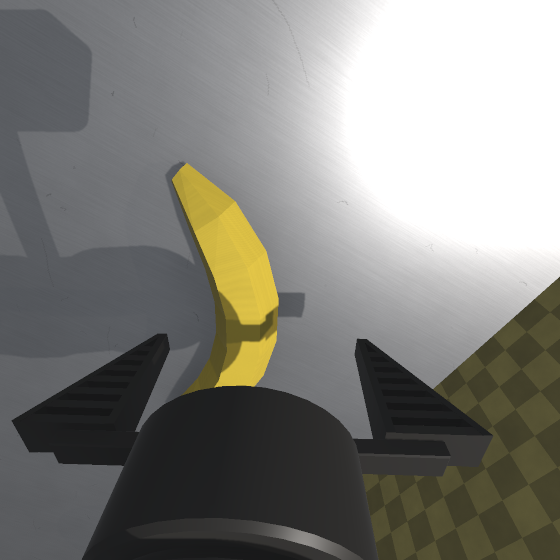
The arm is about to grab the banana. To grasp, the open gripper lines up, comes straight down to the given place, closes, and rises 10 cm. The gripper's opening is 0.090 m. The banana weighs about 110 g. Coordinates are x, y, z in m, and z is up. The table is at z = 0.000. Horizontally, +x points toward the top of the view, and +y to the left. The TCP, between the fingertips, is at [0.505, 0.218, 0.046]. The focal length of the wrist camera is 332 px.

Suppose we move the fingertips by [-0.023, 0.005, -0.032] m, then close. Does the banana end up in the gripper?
Yes

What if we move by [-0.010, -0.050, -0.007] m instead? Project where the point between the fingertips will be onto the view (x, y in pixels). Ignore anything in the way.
[360, 352]

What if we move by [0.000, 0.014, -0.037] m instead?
[242, 302]
